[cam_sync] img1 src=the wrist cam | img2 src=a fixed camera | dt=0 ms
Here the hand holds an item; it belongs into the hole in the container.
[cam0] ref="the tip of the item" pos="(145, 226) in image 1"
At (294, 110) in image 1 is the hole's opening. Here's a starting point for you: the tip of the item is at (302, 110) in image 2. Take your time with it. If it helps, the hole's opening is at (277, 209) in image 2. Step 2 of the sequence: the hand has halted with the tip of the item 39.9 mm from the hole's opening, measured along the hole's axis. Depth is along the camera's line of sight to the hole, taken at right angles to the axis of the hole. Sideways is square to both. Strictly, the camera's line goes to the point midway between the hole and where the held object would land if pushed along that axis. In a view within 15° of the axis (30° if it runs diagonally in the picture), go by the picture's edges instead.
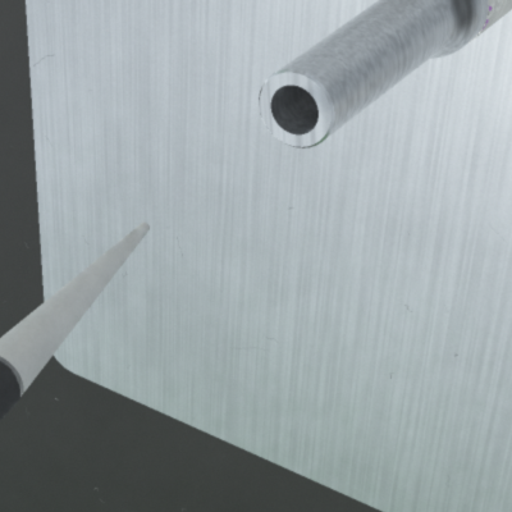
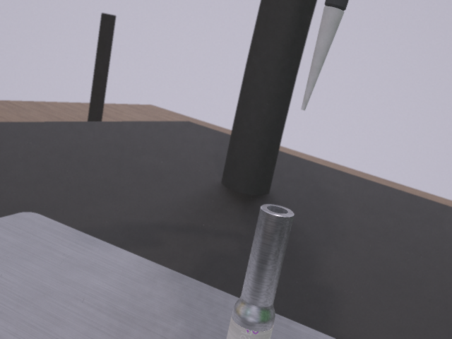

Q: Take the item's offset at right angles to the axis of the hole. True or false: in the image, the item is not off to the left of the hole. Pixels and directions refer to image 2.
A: True
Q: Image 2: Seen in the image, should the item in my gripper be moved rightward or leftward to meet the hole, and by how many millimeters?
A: Leftward, 1 mm
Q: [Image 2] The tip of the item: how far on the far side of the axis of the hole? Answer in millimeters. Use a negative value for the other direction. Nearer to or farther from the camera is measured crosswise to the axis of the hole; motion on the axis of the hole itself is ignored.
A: 0
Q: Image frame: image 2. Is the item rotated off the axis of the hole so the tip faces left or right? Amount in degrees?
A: left, 4.5°
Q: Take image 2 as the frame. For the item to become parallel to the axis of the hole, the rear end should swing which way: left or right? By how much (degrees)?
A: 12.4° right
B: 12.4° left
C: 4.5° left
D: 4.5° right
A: C
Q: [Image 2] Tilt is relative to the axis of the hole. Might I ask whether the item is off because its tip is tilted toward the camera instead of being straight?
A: Yes
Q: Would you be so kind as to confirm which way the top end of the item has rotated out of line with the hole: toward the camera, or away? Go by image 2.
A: Away
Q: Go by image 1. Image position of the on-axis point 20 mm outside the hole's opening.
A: (223, 162)
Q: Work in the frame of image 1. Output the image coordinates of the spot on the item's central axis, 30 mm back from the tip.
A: (31, 343)
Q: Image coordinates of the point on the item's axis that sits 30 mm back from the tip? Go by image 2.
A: (327, 30)
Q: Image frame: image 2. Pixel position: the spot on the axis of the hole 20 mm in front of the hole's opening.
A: (288, 160)
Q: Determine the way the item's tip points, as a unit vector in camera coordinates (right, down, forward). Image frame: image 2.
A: [-0.28, 0.95, 0.15]
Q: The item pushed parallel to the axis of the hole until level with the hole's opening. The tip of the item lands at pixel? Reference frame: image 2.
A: (280, 210)
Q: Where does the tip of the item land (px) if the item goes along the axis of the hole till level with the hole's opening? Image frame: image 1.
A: (294, 116)
